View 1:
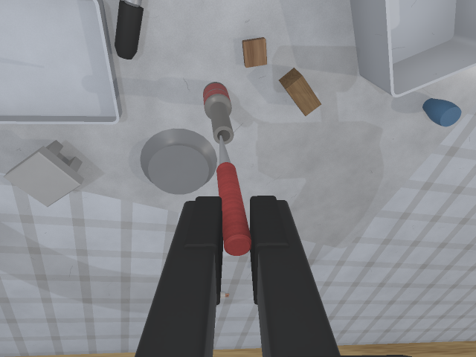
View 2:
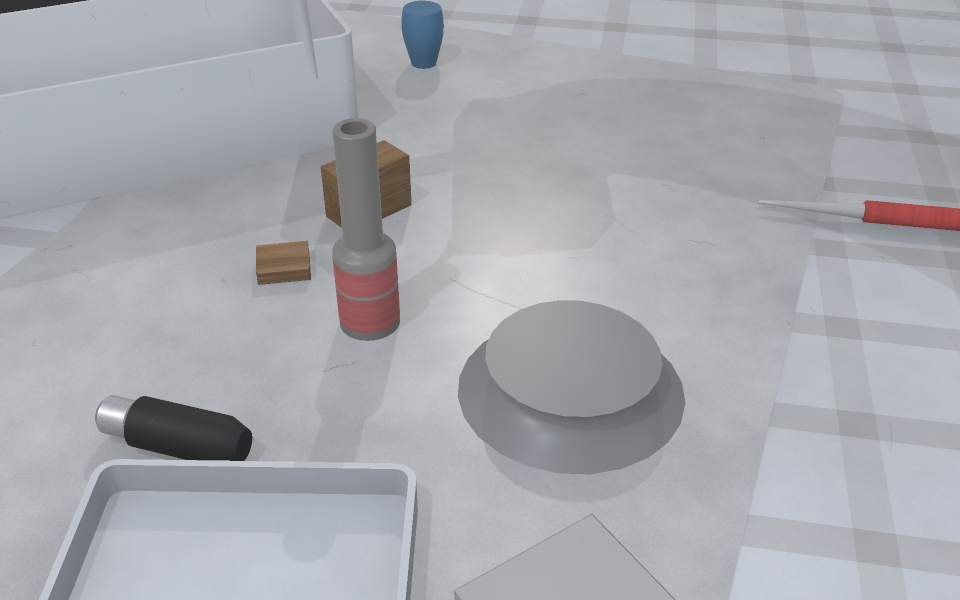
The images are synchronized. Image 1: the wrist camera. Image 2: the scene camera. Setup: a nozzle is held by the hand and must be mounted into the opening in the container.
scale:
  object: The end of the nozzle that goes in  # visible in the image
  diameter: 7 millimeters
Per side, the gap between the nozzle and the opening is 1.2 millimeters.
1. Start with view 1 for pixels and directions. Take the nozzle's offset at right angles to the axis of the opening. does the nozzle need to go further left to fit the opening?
no
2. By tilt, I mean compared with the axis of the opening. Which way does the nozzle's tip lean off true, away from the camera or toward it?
Away
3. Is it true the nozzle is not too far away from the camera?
Yes
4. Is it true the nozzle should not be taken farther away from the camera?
No
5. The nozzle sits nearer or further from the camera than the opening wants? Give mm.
Nearer, 11 mm.
